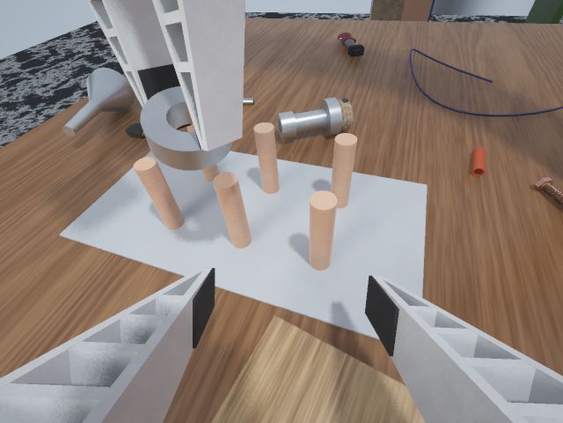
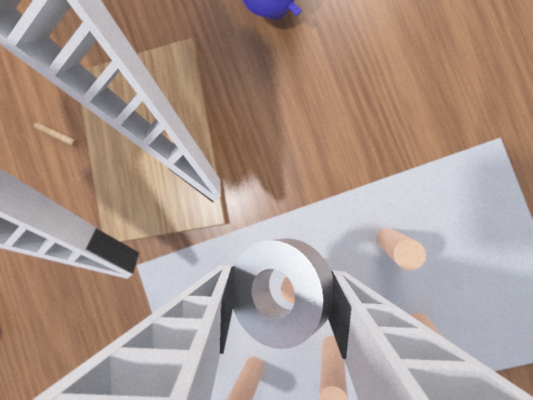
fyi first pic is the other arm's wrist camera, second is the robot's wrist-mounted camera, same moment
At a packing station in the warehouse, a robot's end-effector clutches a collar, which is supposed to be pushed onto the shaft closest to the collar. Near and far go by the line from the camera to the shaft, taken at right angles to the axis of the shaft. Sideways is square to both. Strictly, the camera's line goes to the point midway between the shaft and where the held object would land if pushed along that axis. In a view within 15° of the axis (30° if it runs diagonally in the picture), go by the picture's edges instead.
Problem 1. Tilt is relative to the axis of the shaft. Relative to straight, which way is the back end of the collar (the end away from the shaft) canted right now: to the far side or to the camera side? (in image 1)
Camera side

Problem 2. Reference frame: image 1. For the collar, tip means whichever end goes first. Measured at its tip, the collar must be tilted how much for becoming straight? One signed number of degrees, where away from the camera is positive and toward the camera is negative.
-18°

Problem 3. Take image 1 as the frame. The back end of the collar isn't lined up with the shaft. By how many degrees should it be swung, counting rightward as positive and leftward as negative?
-7°

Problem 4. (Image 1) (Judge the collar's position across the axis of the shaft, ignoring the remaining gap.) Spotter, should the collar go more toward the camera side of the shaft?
No

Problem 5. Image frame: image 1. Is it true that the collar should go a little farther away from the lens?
Yes

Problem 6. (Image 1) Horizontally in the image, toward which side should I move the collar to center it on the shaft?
The right.

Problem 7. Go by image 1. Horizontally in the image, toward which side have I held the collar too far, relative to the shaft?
The left.
